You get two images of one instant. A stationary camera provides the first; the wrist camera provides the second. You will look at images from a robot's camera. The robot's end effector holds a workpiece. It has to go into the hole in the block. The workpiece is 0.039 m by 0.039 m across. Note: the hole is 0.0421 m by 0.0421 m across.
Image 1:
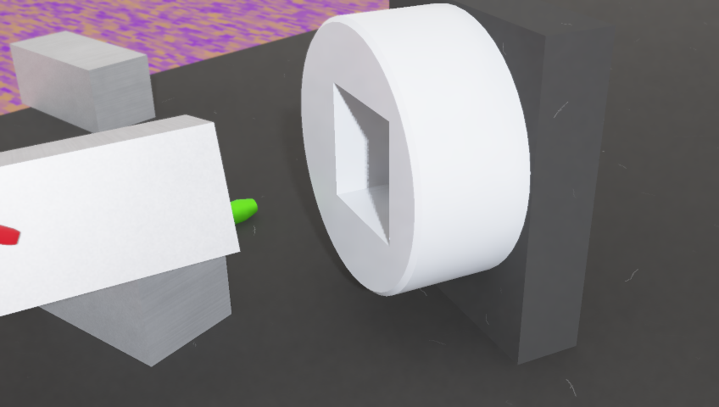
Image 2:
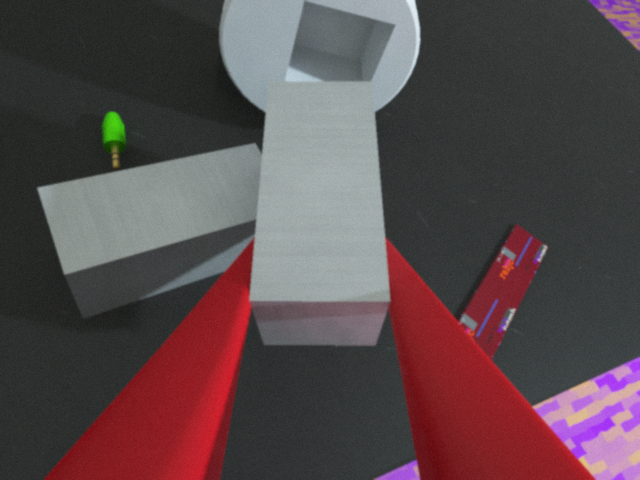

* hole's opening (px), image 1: (360, 161)
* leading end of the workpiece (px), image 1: (211, 179)
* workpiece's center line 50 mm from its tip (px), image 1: (45, 218)
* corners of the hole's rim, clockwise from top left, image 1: (333, 81), (389, 121), (389, 246), (336, 194)
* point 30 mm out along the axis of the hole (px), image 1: (273, 179)
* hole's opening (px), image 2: (337, 54)
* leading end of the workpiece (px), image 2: (320, 119)
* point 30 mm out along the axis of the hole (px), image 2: (338, 96)
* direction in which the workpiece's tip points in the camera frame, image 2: [0.00, -0.86, 0.51]
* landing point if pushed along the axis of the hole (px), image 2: (320, 49)
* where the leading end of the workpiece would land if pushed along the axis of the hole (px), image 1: (349, 152)

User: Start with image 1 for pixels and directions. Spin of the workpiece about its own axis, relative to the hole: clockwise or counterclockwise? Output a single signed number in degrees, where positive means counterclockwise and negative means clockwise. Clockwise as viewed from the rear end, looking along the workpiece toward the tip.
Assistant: 15.0

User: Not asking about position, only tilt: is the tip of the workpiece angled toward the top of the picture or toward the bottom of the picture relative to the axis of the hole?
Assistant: up

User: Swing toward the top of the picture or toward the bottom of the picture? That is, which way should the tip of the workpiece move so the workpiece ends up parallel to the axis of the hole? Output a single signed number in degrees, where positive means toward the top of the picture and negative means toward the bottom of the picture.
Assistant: -2.2

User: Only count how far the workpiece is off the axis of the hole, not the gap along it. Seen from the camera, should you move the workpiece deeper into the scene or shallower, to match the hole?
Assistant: Shallower

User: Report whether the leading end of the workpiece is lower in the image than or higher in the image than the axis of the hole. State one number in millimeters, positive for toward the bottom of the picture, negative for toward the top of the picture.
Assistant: -4

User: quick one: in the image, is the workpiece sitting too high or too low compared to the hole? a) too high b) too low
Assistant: a
